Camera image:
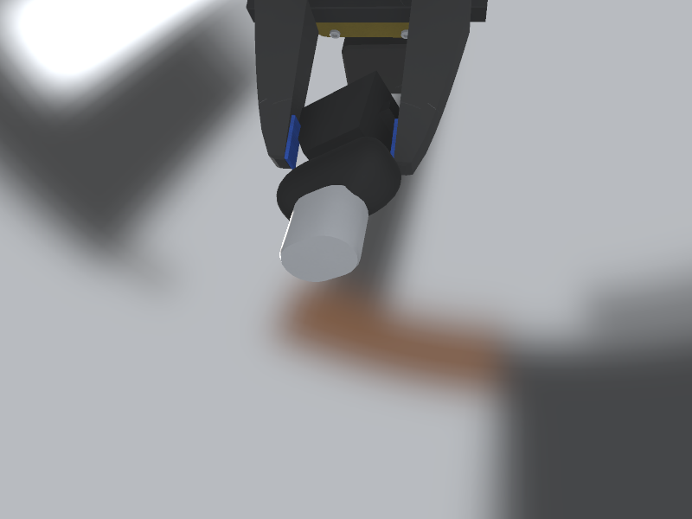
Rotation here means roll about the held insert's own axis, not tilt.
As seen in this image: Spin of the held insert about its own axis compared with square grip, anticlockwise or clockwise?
Anticlockwise
